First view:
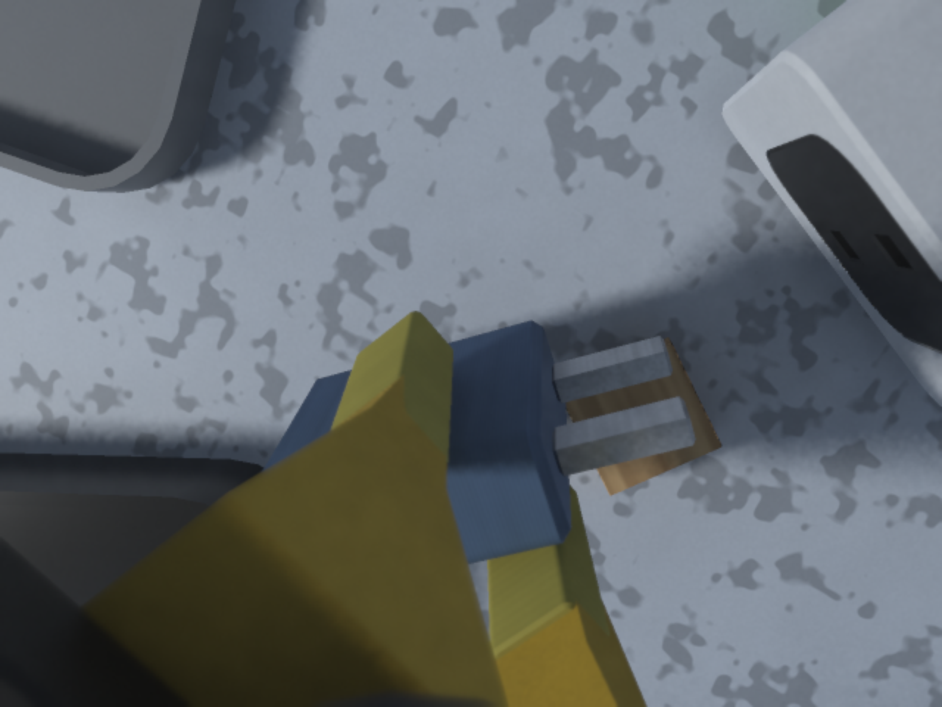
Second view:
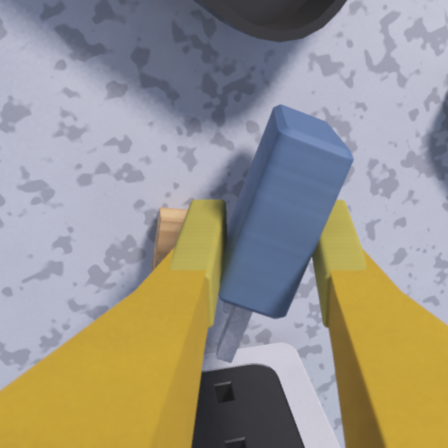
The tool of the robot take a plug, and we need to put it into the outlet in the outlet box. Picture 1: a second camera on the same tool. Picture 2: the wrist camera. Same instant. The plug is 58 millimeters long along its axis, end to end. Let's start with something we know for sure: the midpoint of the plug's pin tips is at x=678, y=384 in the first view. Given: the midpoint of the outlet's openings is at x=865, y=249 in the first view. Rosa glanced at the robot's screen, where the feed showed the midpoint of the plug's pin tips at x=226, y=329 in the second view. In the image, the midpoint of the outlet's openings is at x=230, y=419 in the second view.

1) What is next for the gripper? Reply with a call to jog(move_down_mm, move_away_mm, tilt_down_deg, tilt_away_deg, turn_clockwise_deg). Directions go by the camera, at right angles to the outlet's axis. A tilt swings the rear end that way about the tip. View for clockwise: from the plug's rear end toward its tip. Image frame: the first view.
jog(-0.2, 0.0, 21, 4, -14)

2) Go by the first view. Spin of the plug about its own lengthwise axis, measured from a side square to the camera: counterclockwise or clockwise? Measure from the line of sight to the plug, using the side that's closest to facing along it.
clockwise

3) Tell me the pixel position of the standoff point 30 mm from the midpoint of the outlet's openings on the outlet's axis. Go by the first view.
x=677, y=382

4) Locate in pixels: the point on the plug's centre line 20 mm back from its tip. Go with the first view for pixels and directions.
x=539, y=419

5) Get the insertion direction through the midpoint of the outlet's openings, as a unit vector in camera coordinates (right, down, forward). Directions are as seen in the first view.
[0.78, -0.59, -0.21]

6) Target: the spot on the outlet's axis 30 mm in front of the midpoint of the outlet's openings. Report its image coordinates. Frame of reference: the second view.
x=227, y=330

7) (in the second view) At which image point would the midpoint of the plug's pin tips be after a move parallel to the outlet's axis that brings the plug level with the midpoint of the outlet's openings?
x=229, y=419

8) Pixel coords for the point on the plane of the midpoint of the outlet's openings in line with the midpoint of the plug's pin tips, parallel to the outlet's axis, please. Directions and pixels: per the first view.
x=866, y=251
